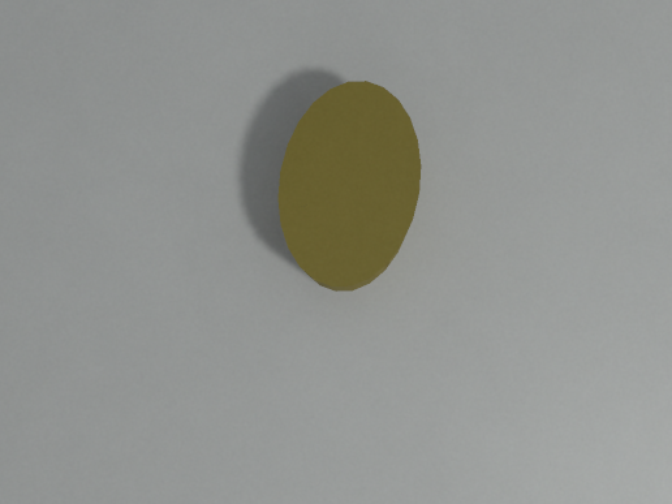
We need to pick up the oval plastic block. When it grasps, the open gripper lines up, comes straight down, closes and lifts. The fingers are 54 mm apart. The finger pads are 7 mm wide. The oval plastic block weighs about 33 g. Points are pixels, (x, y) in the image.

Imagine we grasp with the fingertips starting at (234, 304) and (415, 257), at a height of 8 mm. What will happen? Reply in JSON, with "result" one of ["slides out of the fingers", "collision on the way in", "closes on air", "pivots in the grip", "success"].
{"result": "slides out of the fingers"}
